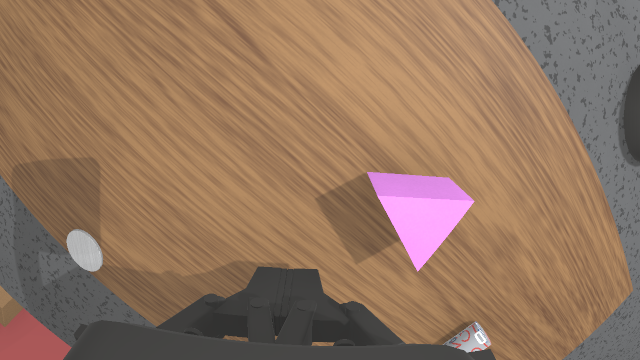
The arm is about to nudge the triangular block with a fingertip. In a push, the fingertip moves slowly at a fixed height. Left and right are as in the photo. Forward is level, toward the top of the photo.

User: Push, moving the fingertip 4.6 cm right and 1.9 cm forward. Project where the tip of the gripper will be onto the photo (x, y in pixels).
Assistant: [413, 235]

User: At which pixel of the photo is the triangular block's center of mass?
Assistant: [415, 209]

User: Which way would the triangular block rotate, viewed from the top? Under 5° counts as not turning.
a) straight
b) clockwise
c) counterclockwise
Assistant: c
